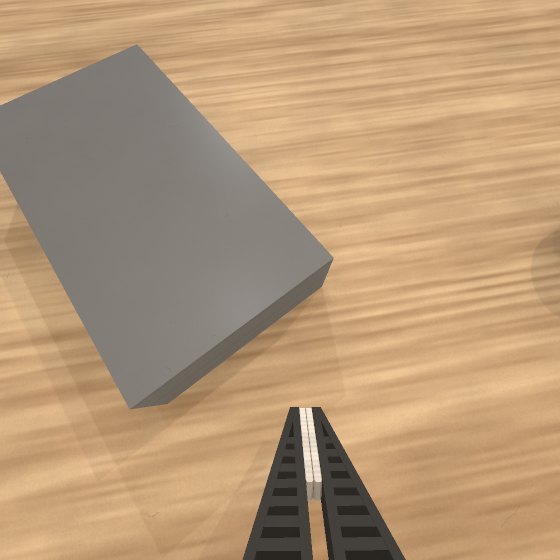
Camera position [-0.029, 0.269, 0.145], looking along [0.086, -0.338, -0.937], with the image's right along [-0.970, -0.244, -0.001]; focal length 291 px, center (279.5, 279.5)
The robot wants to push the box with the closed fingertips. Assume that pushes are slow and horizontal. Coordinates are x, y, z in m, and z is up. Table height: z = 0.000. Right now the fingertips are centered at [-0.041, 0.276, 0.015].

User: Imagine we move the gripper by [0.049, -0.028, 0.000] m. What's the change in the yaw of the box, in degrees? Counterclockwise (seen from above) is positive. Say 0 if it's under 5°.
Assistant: 0

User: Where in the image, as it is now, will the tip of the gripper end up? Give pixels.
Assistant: [212, 320]

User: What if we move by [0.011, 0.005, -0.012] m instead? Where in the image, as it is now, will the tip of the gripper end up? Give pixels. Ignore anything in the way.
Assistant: [275, 418]

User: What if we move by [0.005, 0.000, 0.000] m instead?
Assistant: [292, 412]

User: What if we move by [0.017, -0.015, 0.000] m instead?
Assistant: [272, 366]
